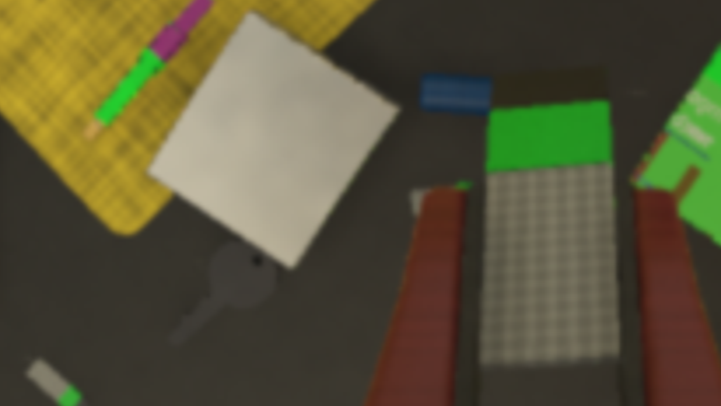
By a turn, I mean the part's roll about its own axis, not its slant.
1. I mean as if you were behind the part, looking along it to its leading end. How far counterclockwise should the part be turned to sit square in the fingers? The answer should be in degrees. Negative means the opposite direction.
-6.7
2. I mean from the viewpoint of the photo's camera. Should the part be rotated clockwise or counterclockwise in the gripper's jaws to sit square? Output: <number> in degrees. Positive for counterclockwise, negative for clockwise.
-6.7
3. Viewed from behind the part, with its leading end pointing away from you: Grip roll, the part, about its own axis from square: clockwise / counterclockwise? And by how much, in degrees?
6.7° counterclockwise
